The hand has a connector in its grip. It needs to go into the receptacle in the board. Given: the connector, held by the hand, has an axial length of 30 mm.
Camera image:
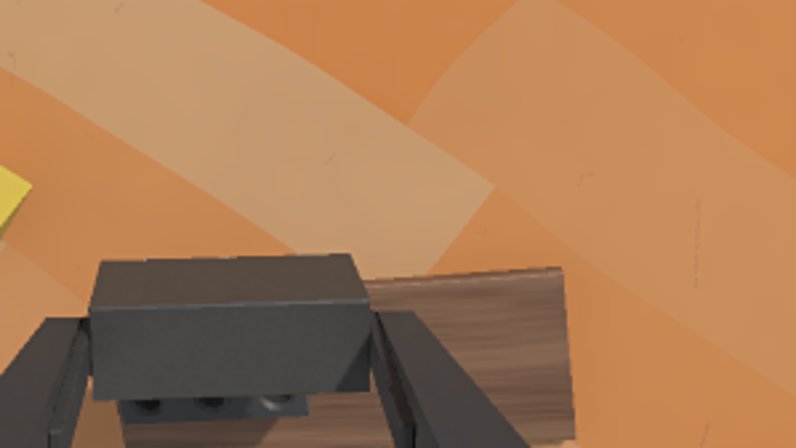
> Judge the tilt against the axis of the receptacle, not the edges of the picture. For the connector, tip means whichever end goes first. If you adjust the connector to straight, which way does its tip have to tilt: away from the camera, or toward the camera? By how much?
Toward the camera, 10 degrees

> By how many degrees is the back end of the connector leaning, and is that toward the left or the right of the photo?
8°, toward the right.

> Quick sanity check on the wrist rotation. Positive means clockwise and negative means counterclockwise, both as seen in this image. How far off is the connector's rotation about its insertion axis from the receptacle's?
7°

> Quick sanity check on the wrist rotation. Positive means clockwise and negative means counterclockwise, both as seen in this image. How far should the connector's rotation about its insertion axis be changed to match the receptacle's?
-7°

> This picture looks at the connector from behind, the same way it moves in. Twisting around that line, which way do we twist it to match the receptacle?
Counterclockwise.

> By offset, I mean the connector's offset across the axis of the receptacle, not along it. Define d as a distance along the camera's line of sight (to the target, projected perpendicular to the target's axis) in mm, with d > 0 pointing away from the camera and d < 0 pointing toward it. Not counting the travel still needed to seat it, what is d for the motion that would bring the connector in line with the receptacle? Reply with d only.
31.6

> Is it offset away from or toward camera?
Toward

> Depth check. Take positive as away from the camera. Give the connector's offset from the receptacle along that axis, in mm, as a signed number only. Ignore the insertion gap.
-31.6
